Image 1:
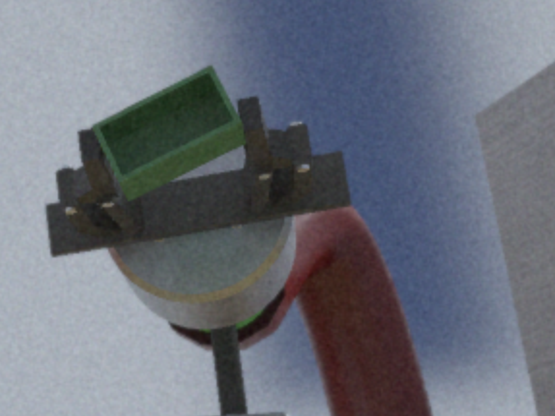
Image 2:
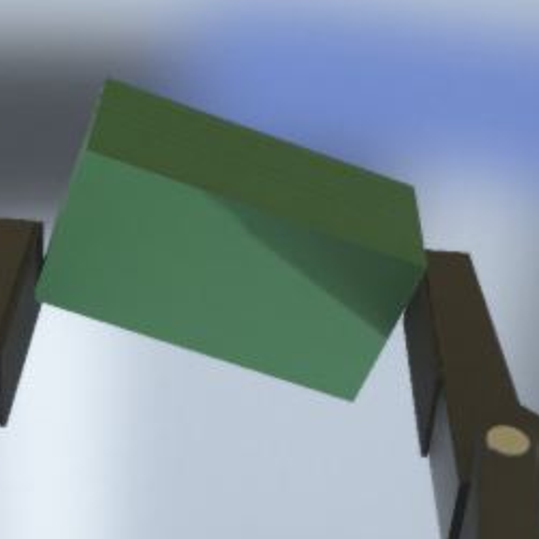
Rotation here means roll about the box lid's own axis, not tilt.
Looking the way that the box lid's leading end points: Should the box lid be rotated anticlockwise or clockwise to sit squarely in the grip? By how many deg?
17.0° anticlockwise
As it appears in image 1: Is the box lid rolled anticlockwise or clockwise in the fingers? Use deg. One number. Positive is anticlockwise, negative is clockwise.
17.0
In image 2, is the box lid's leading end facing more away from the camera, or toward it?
Away
